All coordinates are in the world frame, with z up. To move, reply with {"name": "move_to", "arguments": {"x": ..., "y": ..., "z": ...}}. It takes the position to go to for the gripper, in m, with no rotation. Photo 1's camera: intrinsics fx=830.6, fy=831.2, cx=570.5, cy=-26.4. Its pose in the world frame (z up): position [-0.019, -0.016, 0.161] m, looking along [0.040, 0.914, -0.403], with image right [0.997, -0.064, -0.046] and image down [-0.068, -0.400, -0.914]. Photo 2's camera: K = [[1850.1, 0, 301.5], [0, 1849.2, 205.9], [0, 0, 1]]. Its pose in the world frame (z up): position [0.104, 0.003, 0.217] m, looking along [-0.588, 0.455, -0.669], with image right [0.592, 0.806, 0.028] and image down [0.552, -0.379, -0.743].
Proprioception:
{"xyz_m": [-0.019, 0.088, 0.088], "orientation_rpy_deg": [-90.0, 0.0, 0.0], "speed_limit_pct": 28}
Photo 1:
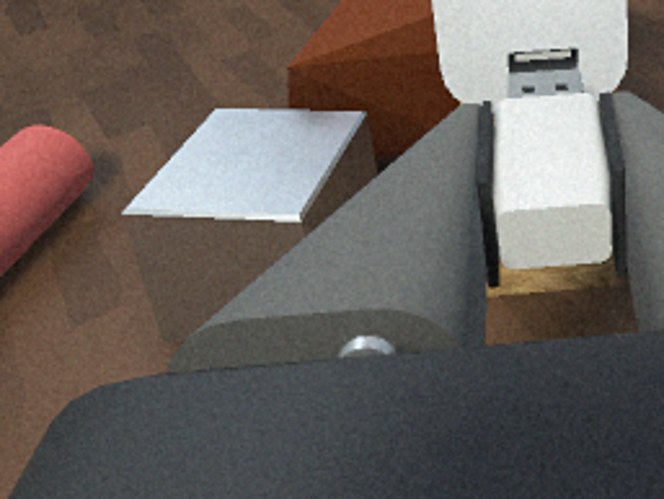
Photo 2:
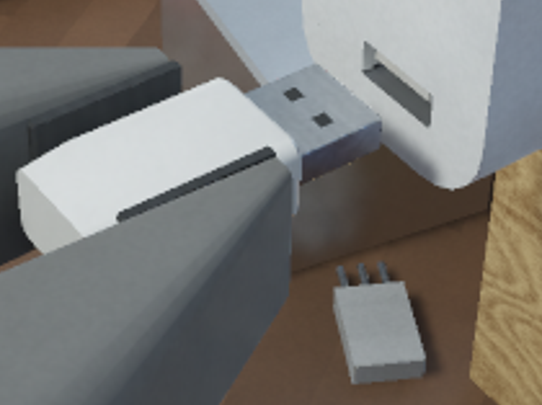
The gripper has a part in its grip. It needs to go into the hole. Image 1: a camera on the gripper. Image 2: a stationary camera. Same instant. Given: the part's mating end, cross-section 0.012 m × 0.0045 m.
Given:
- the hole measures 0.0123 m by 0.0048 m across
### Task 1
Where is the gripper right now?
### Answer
[-0.019, 0.088, 0.088]
